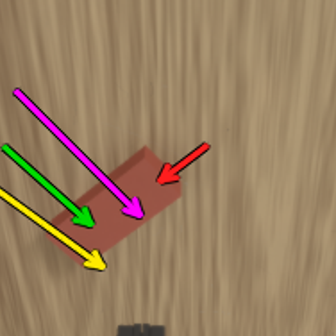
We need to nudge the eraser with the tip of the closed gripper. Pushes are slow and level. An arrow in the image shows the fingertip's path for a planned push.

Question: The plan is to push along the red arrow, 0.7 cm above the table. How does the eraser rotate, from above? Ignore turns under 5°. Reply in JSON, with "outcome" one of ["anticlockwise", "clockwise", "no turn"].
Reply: {"outcome": "no turn"}
